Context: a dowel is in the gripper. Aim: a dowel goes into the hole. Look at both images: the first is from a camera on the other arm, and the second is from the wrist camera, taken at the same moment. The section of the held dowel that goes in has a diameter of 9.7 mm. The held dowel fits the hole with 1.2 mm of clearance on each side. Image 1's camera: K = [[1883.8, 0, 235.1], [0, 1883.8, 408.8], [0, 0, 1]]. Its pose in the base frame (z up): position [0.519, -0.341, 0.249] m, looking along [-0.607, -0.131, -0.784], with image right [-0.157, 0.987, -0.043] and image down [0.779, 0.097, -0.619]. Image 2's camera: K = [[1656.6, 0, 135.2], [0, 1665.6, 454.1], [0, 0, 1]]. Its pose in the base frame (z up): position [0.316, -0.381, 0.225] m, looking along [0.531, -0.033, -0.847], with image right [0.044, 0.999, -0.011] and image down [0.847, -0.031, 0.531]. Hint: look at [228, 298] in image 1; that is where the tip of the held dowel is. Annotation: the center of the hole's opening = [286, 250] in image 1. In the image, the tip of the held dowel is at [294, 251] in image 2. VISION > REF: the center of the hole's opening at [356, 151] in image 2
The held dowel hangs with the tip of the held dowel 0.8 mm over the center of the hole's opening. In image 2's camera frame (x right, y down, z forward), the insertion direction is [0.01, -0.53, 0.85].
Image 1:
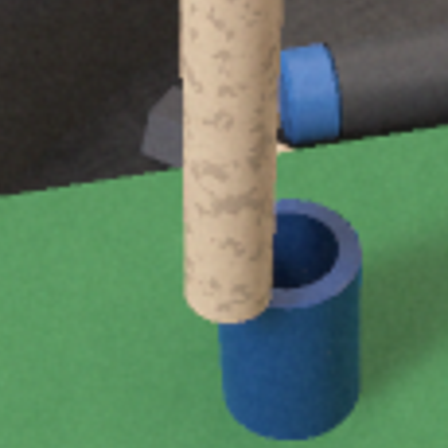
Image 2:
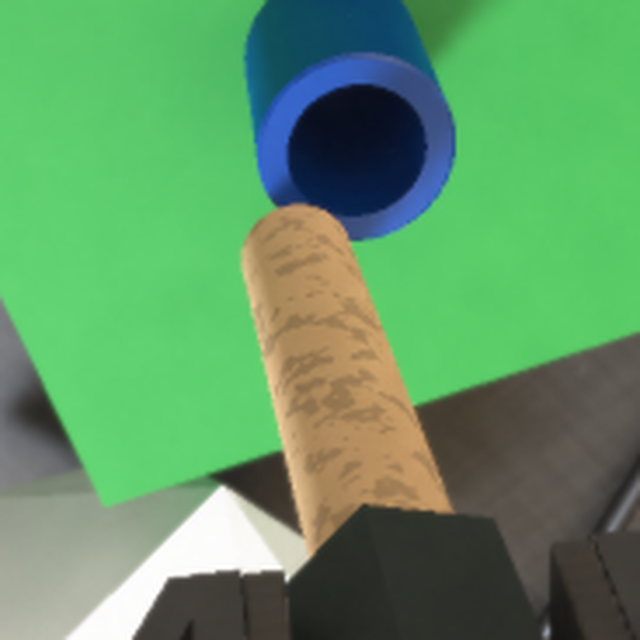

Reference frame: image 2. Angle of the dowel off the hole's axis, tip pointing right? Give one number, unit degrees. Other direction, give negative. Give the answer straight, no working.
-3

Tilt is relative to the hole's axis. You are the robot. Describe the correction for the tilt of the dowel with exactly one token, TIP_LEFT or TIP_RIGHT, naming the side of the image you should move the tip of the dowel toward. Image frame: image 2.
TIP_RIGHT

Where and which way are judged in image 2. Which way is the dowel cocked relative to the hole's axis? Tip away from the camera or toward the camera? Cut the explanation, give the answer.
Away

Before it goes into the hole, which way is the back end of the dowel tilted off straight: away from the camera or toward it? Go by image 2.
The back end is tilted 2° toward the camera.

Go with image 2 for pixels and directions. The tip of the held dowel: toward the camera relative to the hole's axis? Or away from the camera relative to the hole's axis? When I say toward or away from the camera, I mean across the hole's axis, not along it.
Away
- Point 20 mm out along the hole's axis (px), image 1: [282, 122]
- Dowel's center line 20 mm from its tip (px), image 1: [229, 167]
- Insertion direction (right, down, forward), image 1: [0.04, 0.62, 0.78]
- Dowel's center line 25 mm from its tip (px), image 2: [333, 379]
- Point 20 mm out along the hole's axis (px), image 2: [383, 250]
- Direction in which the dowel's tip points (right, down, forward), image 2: [-0.04, -0.50, 0.87]
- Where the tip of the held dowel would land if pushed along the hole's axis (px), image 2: [293, 247]
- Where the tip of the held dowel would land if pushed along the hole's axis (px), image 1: [228, 303]
